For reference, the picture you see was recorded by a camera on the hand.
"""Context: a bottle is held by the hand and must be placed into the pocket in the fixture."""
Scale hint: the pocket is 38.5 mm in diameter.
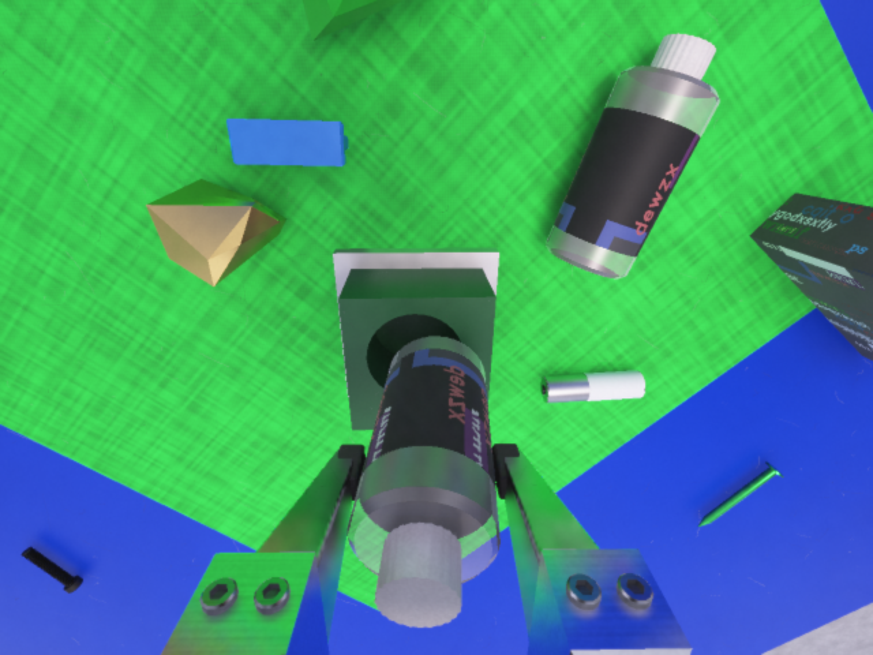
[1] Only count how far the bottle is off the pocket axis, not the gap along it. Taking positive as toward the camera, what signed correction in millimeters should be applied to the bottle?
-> +1.5 mm
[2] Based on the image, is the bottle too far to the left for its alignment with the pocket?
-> No
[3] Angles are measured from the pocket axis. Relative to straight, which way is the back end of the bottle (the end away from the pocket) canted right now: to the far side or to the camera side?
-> Far side
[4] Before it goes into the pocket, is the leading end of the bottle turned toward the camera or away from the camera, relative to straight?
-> toward
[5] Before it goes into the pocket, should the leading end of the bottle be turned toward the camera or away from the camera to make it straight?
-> away
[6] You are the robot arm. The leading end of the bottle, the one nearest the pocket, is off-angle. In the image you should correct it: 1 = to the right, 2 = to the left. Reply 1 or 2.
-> 2
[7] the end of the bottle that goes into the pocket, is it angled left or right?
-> right
